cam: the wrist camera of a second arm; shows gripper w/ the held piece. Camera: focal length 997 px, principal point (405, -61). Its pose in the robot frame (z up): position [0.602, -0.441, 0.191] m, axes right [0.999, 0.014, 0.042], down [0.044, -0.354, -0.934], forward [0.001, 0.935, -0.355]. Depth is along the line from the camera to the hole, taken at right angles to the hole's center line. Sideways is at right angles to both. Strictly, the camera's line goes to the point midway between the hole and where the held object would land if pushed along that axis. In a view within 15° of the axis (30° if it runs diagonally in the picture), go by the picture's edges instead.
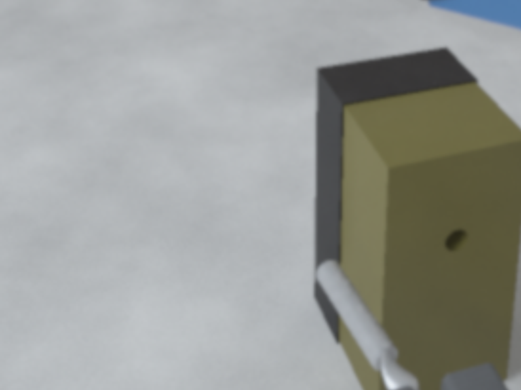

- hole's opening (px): (456, 240)
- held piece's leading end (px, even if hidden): (327, 269)
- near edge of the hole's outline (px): (451, 232)
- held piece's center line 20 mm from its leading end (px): (369, 335)
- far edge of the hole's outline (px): (461, 248)
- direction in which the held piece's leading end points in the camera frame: [-0.46, -0.33, 0.82]
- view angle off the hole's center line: 45.7°
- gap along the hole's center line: 10.6 mm
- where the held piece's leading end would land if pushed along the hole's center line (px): (310, 238)
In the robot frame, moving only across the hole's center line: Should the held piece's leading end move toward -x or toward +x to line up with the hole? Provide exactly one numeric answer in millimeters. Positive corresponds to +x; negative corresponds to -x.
31.7
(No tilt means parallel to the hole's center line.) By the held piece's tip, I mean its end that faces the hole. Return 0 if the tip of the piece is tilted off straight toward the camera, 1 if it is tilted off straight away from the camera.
0
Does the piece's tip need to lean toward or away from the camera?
It needs to lean away from the camera.
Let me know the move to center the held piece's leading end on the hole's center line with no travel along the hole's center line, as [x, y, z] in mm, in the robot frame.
[31.7, 14.1, -9.7]
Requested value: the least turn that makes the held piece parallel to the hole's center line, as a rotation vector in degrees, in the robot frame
[0, 0, -4]
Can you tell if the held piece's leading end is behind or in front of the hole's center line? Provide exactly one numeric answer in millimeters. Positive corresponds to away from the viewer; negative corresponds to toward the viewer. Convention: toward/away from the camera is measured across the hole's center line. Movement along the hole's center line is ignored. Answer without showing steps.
-24.7
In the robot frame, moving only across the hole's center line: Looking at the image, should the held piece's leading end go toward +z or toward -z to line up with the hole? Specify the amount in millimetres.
9.7 mm -z
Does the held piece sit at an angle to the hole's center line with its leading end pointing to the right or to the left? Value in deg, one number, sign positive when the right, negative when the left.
-3.8
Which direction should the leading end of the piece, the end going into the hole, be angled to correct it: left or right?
right
